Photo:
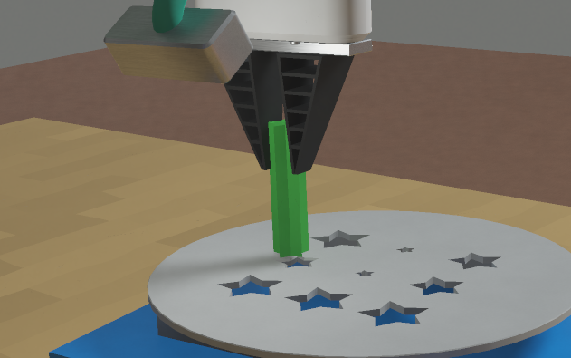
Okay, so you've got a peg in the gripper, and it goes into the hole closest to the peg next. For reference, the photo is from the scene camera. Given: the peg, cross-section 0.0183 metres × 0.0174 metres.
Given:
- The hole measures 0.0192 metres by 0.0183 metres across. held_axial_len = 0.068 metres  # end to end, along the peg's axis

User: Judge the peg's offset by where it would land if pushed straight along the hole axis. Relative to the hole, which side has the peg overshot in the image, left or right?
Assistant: Left
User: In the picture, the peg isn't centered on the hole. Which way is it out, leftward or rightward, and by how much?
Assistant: Leftward, 3 mm
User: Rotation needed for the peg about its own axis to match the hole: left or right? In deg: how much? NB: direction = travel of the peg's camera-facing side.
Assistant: right, 3°
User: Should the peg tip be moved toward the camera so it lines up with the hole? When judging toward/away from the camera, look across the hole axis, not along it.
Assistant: yes
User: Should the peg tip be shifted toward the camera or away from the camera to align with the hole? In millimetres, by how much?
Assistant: toward, 5 mm
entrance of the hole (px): [297, 261]
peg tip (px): [291, 252]
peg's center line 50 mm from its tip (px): [286, 157]
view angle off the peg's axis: 72°
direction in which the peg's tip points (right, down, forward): [0.05, 0.98, 0.19]
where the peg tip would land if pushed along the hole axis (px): [291, 258]
